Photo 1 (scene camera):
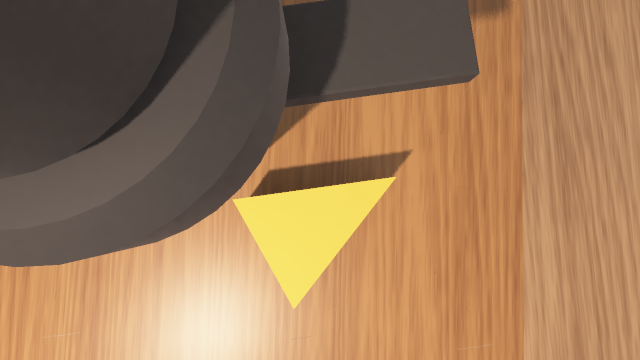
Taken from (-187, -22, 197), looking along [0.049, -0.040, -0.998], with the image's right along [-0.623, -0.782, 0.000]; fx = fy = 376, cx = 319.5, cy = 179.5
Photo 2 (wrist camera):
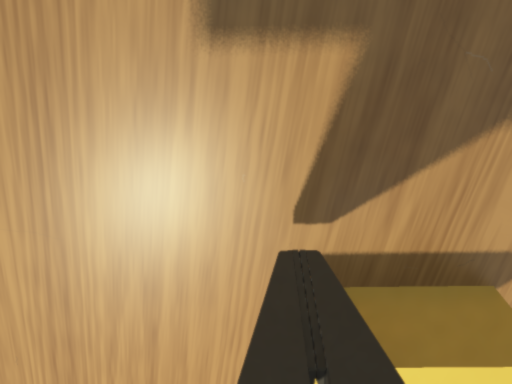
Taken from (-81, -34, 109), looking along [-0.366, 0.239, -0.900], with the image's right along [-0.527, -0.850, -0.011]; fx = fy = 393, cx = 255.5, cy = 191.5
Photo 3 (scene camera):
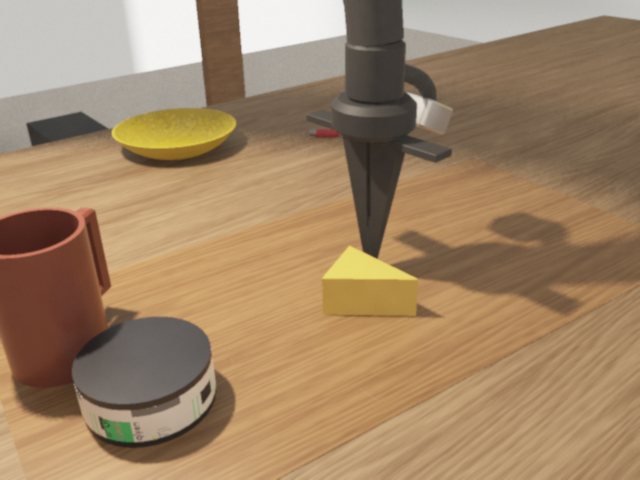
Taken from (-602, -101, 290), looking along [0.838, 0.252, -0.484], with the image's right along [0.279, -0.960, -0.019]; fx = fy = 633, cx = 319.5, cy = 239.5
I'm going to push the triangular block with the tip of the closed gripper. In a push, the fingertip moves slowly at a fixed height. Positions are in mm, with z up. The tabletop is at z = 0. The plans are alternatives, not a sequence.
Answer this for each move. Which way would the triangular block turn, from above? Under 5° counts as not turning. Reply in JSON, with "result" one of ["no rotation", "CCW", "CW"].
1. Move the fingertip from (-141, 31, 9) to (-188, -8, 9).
{"result": "CW"}
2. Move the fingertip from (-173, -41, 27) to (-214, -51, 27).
{"result": "CW"}
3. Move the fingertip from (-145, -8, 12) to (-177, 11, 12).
{"result": "CCW"}
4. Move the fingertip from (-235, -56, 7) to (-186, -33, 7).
{"result": "CCW"}
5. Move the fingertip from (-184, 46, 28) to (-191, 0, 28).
{"result": "no rotation"}
